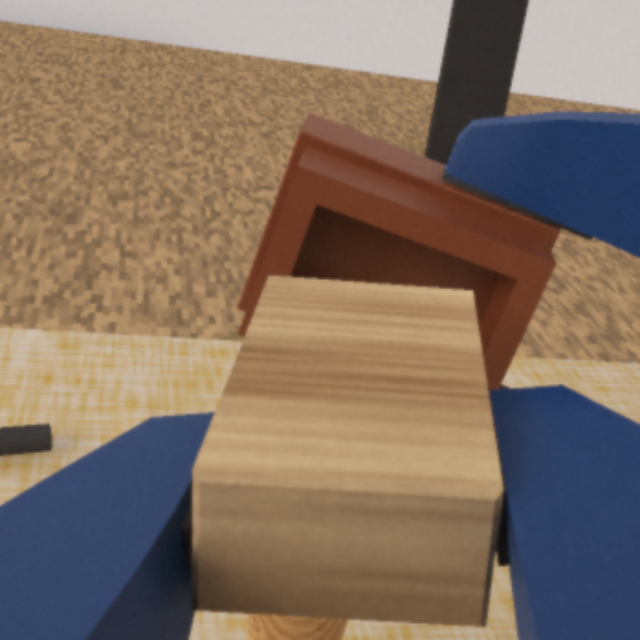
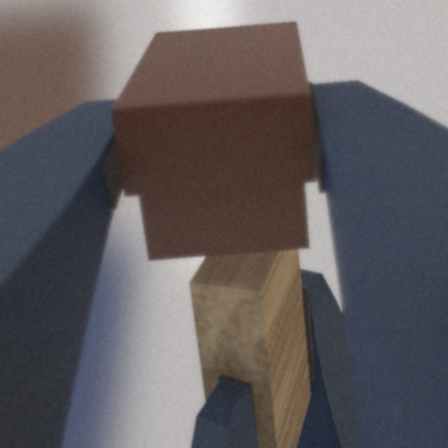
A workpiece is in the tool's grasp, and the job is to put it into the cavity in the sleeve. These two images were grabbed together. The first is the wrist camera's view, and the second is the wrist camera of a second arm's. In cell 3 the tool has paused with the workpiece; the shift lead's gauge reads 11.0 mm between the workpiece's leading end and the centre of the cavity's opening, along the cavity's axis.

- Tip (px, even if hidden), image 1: (368, 332)
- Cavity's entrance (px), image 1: (395, 299)
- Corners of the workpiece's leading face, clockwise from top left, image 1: (274, 279), (466, 293), (457, 383), (271, 370)
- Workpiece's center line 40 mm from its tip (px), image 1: (347, 529)
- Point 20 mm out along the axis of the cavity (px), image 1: (391, 365)
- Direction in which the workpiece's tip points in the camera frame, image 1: [-0.03, -0.36, 0.93]
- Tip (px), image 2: (246, 242)
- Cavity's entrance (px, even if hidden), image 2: (234, 194)
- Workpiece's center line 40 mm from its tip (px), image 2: (265, 425)
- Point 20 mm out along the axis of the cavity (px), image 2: (245, 297)
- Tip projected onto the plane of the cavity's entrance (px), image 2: (240, 185)
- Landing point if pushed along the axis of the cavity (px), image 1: (372, 298)
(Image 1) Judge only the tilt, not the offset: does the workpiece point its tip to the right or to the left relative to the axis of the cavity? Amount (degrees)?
0°
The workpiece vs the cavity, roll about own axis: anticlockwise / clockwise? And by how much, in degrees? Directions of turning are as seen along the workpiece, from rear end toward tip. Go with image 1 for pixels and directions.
Anticlockwise, 17°
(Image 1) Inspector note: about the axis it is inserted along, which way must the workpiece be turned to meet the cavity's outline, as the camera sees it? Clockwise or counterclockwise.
clockwise
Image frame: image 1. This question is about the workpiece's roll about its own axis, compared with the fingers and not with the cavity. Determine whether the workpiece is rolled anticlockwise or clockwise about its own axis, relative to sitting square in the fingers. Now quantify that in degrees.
Clockwise, 9°
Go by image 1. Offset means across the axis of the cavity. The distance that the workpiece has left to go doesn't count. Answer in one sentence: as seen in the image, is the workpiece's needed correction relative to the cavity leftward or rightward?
Its needed correction is rightward.
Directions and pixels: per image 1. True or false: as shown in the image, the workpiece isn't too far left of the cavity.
False
